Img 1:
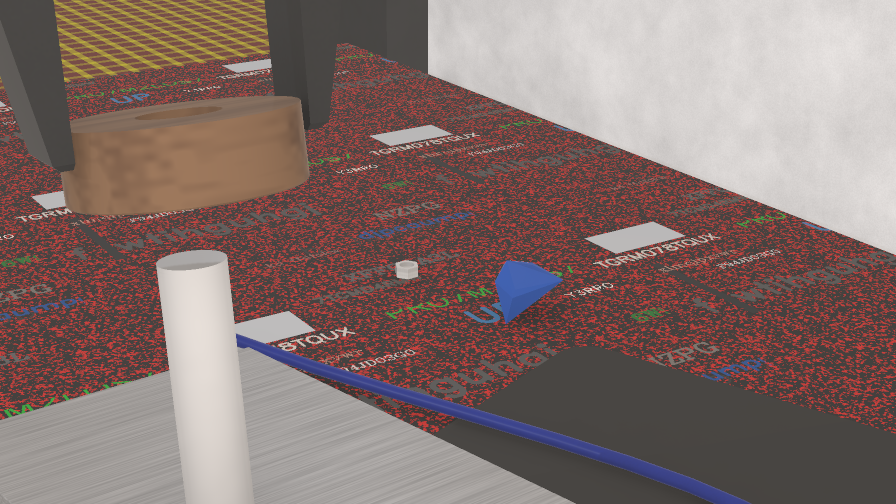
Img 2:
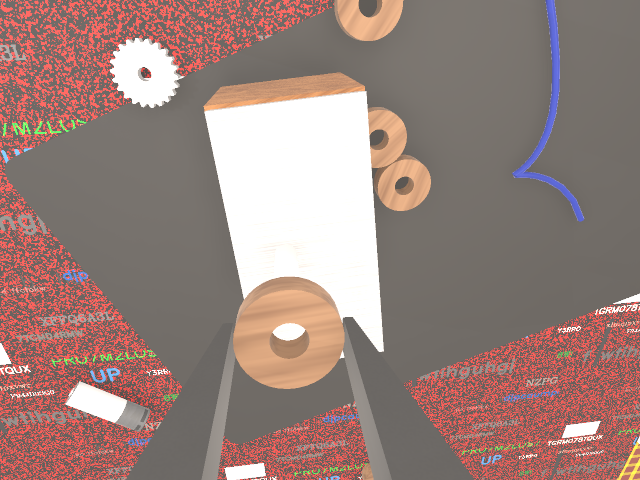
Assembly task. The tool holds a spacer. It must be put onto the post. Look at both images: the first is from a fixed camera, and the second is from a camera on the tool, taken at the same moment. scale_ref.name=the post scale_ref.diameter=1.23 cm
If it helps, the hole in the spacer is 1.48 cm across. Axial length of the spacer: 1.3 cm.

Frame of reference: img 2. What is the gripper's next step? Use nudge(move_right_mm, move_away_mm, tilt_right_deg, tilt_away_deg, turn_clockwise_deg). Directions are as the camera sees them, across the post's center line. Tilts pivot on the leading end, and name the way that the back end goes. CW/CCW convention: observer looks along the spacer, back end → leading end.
nudge(0.2, -3.3, 0, 5, 0)
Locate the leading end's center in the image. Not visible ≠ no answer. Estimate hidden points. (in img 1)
[189, 190]
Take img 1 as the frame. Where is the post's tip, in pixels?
[191, 259]
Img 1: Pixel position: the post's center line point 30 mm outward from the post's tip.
[171, 89]
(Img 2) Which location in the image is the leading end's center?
[288, 323]
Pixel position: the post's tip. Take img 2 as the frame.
[287, 300]
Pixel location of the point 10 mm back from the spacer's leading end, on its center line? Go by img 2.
[289, 336]
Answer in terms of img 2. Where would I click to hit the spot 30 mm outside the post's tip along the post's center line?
[289, 341]
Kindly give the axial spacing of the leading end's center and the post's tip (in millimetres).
13.1 mm
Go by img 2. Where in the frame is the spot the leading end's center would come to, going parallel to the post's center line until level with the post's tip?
[287, 307]
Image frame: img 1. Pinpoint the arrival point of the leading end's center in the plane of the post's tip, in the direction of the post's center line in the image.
[198, 264]
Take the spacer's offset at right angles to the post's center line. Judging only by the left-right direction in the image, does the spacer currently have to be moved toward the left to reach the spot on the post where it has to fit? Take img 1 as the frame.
Yes
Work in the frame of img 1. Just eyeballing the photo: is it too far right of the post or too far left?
It's too far right.
